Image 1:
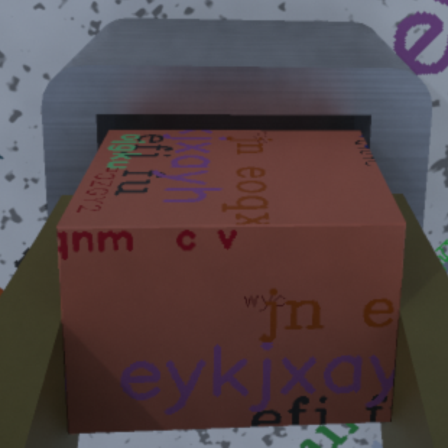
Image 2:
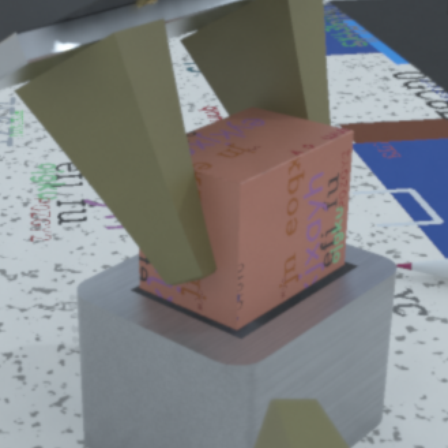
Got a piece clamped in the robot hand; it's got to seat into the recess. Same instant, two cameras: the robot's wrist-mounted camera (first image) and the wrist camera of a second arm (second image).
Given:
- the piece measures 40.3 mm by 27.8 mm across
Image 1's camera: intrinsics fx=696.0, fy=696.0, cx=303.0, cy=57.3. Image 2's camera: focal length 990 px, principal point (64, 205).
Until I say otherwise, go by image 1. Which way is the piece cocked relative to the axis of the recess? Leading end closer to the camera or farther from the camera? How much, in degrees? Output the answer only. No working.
Closer, 0.1°
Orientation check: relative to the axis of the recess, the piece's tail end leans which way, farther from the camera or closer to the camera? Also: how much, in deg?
Farther, 0.1°
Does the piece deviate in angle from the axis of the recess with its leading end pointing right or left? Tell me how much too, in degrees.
0.0°
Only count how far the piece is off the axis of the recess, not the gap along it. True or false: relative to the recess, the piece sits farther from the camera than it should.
True
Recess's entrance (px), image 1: (235, 205)
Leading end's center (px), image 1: (235, 209)
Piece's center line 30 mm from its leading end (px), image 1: (234, 315)
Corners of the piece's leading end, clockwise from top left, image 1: (109, 129), (360, 130), (351, 281), (114, 286)
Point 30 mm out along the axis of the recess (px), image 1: (233, 310)
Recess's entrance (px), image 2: (245, 277)
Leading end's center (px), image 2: (243, 276)
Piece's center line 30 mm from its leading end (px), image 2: (246, 154)
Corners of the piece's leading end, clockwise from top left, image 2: (139, 288), (248, 231), (344, 264), (236, 330)
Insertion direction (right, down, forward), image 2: [0.05, 0.92, 0.40]
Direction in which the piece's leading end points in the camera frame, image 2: [0.05, 0.92, 0.40]
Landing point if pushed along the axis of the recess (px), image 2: (243, 277)
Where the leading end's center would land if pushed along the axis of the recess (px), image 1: (235, 208)
